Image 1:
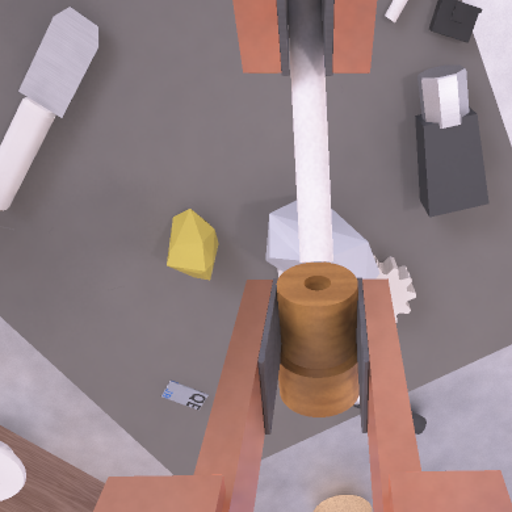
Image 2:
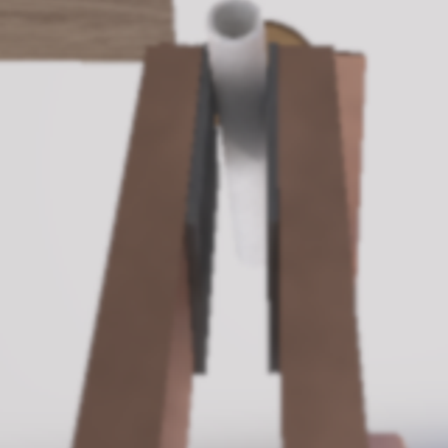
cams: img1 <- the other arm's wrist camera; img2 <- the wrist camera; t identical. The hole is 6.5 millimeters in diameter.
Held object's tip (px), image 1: (316,261)
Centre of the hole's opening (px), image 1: (317,282)
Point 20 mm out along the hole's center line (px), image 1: (315,206)
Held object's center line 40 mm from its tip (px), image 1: (306,38)
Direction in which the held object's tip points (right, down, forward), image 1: [0.04, 1.00, 0.08]
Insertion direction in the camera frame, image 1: [-0.02, 0.79, 0.61]
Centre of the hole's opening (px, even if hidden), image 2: (259,85)
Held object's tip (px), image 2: (256,249)
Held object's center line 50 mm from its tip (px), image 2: (239,70)
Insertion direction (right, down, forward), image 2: [-0.06, -0.10, 0.99]
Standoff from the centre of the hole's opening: 20.3 mm
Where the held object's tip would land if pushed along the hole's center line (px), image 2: (259,228)
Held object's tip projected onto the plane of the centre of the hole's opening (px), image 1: (319,346)
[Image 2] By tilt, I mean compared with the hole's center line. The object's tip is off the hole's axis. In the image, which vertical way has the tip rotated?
Down
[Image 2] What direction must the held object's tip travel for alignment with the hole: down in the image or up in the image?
Up
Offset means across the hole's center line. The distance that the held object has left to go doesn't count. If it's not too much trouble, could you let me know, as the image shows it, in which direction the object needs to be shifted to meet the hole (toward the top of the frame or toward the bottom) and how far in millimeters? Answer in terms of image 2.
Toward the top of the frame, 23.9 mm
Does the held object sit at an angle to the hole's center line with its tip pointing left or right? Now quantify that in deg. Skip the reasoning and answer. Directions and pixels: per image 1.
Right, 1°
